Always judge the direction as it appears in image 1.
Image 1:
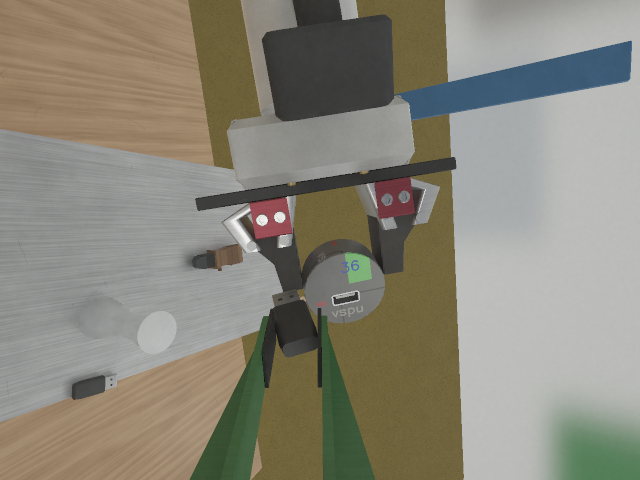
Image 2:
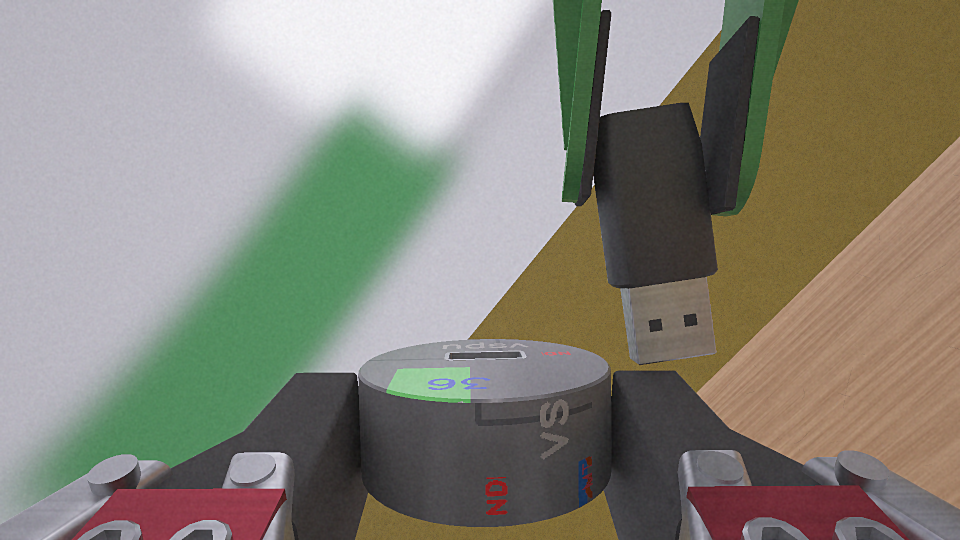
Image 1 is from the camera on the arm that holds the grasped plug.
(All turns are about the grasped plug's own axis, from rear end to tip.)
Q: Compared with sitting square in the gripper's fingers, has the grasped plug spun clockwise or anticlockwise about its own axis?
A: Anticlockwise
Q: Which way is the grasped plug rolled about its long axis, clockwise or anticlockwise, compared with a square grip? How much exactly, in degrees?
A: 8 deg anticlockwise
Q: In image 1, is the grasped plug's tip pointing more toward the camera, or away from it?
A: Away
